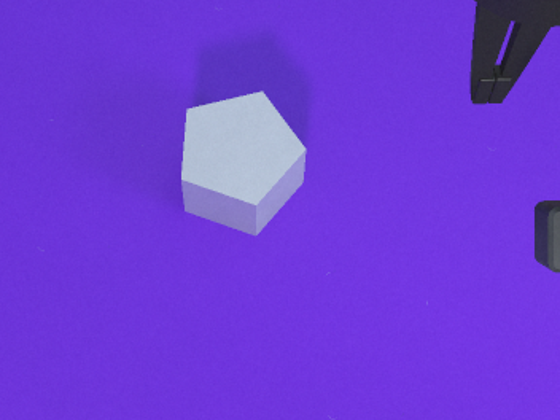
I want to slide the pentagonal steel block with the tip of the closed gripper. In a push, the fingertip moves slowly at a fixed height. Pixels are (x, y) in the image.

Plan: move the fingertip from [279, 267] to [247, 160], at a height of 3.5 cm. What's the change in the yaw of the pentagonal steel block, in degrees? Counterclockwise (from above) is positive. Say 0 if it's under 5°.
0
